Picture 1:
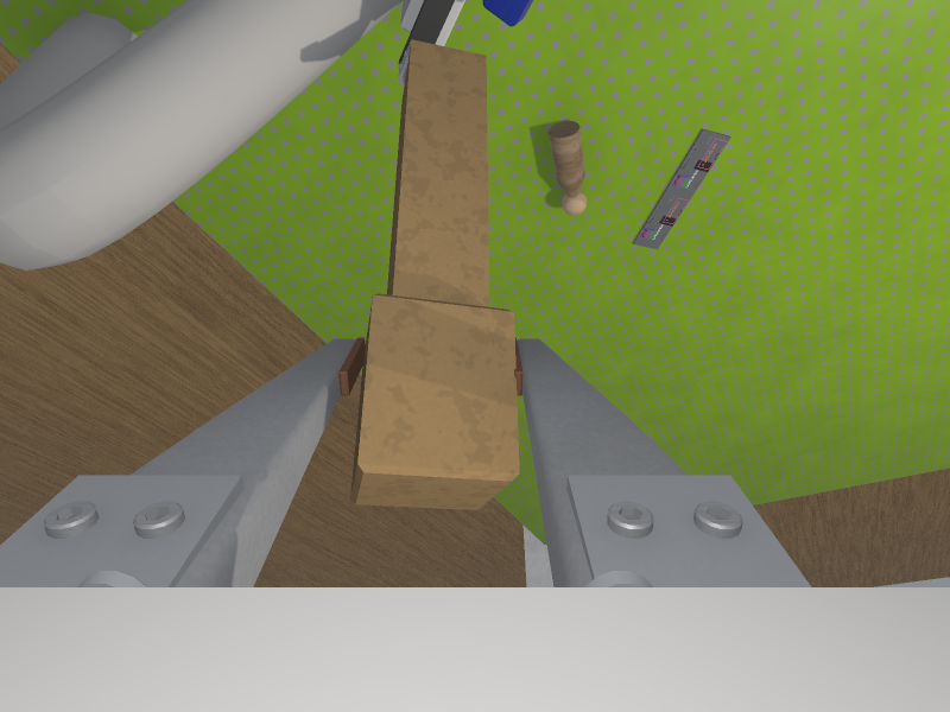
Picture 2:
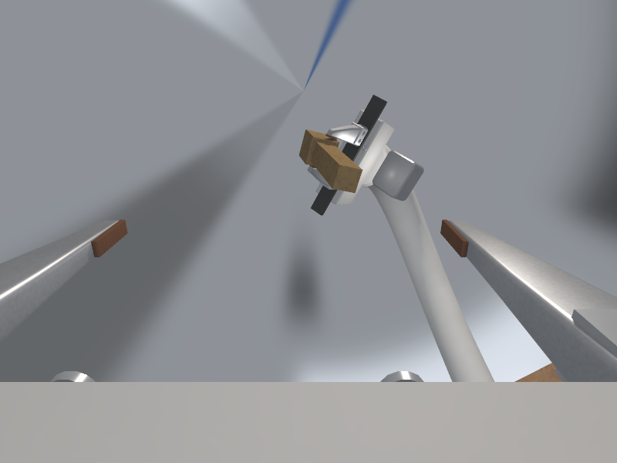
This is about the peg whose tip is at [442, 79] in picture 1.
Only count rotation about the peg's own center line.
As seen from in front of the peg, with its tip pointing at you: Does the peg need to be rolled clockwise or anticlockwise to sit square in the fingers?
Clockwise
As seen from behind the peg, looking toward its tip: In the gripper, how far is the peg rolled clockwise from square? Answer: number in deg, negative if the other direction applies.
13.3
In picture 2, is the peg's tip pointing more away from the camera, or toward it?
Toward
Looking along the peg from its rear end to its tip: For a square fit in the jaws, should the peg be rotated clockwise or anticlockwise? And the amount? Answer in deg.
Anticlockwise, 13.3 degrees
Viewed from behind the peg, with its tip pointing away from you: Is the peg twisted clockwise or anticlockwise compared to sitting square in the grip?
Clockwise
